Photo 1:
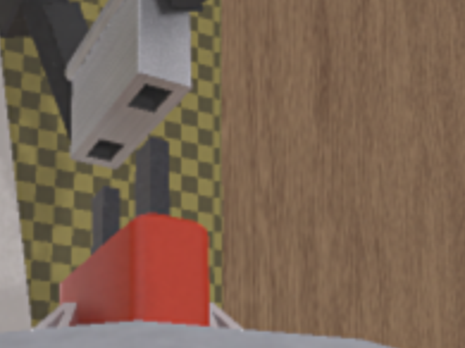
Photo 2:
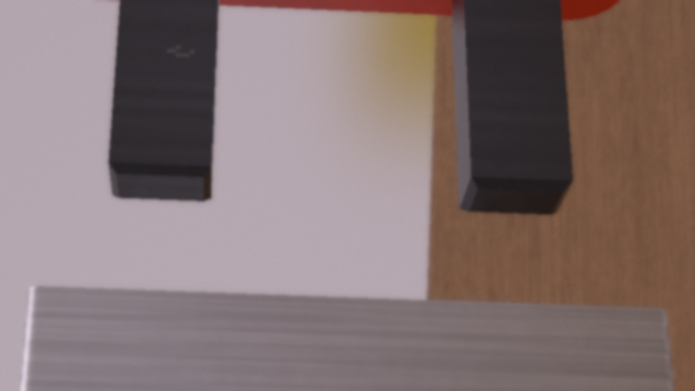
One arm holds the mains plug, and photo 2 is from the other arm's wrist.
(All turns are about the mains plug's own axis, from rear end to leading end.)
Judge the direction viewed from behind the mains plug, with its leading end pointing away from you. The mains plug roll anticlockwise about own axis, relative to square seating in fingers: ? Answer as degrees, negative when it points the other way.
-25

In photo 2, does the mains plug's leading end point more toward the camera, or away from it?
toward

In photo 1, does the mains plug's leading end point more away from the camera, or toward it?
away

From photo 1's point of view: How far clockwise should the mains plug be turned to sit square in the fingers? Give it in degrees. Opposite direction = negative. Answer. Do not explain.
-25

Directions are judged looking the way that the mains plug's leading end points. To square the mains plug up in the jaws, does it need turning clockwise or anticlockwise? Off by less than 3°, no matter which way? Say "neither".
anticlockwise
